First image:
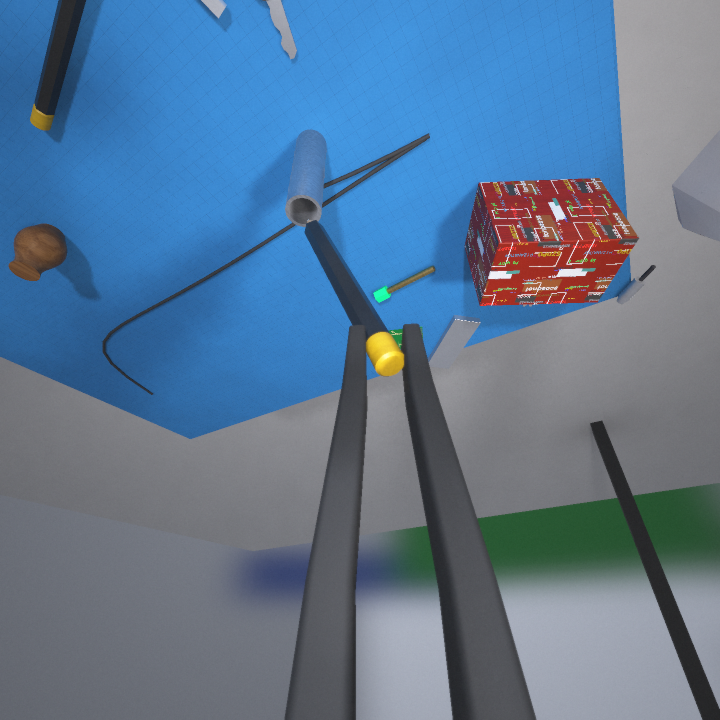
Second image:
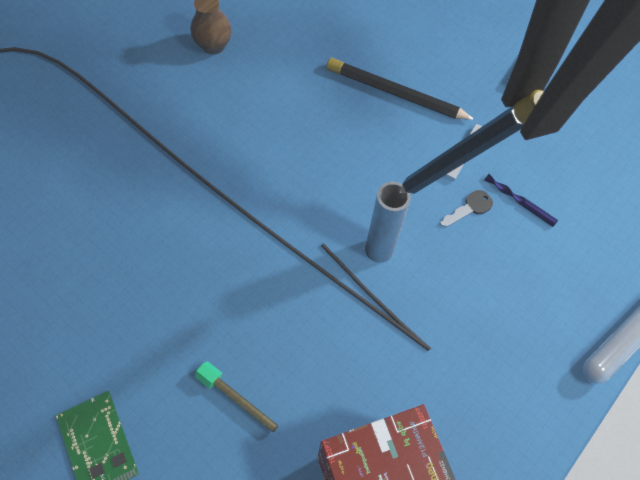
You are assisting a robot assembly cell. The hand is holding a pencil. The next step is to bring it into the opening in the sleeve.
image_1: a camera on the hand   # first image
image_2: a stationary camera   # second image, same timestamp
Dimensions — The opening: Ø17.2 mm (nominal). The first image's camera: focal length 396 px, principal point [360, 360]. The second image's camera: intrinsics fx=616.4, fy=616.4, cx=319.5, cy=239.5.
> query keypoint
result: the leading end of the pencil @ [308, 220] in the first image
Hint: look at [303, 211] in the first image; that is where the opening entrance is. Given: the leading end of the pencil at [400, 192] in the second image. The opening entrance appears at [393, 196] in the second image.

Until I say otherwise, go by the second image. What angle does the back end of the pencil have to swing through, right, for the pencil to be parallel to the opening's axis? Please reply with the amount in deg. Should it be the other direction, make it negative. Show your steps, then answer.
Leading end at [400, 192]
50 mm back along its center line: [442, 165]
If it were straight, that would be at [414, 144]
The difference has a component of 33.1 px right
At about 1.89 px/mm, that's 33.1 / 1.89 = 17.5 mm
Its back end leans asin(17.5 / 50) = 20° that way, so its leading end points left
=> -20
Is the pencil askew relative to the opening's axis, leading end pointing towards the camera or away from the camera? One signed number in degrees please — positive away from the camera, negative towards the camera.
+7
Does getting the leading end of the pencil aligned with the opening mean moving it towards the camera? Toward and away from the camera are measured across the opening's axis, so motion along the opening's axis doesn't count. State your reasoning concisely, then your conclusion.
The second image: leading end at [400, 192], opening at [393, 196]
The first image: leading end at [308, 220], opening at [303, 211]
Let g be the gap along the axis, d the offset away from the second image's camera, and s the offset to the right in the second image
s ≈ 3.2 mm
In the second image it looks 3.3 mm out along the axis: 0.52 g + 0.85 d - 0.01 s = 3.3
In the first image it looks 4.3 mm out along the axis: 0.57 g - 0.3 d - 0.77 s = 4.3
Solving: g = 10.5 mm, d = -2.5 mm
=> no
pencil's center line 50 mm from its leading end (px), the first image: [330, 259]
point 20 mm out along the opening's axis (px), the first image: [300, 232]
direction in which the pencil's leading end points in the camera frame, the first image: [-0.30, -0.62, 0.72]
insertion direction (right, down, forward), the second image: [-0.03, 0.44, 0.90]
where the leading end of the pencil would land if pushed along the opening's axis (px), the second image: [397, 200]
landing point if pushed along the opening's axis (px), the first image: [309, 209]
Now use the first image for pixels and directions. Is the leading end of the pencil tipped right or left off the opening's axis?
left
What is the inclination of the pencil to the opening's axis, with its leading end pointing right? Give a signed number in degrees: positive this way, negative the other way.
-14
